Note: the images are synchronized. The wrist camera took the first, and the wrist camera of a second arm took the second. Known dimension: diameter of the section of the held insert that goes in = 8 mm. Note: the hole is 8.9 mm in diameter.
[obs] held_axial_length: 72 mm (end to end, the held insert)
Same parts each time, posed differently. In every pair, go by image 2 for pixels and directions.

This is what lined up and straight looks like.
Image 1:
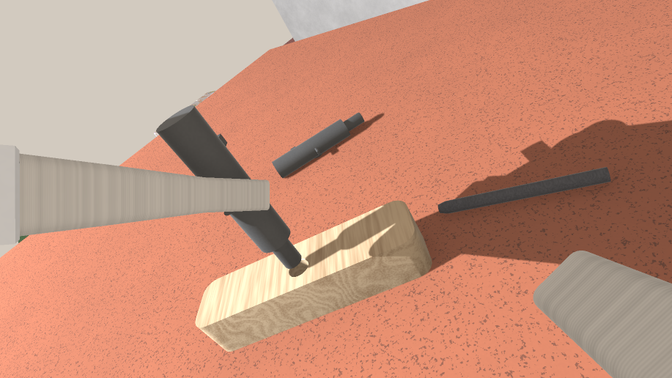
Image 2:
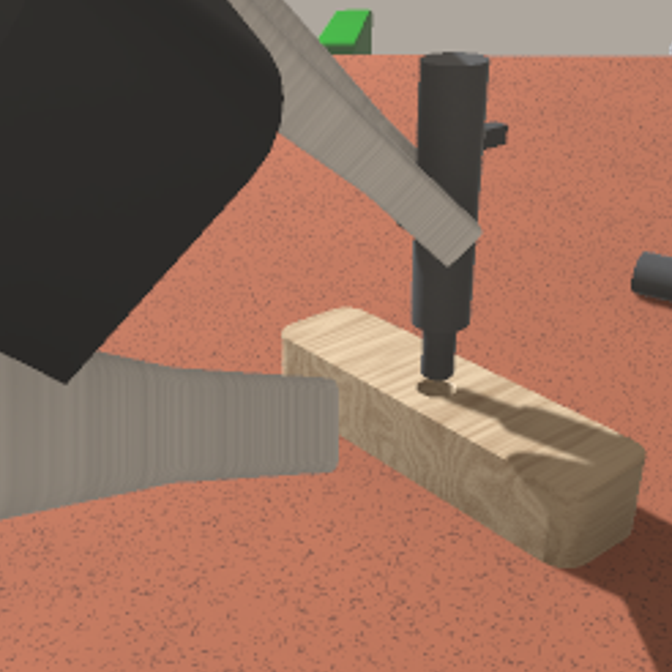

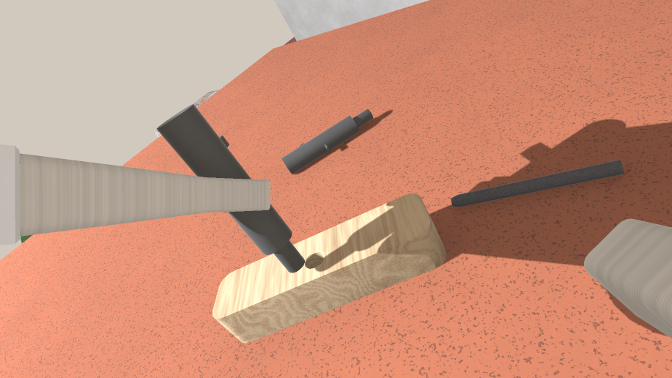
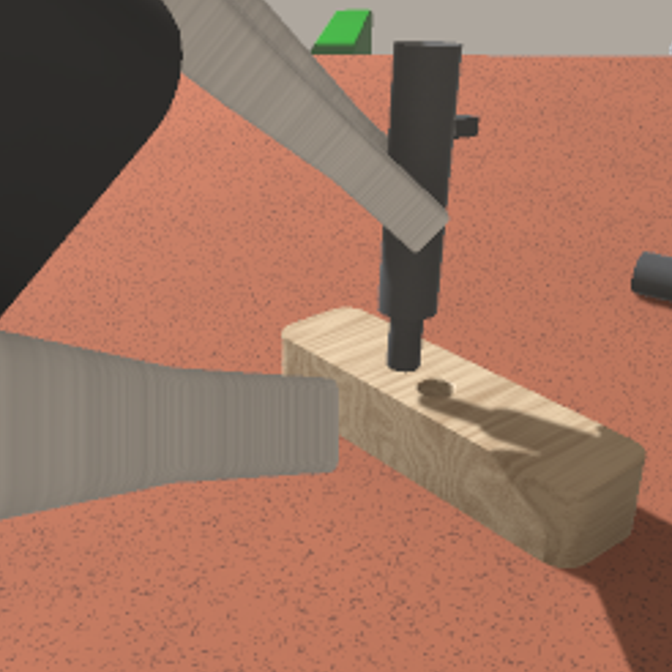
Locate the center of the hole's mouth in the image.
[436, 387]
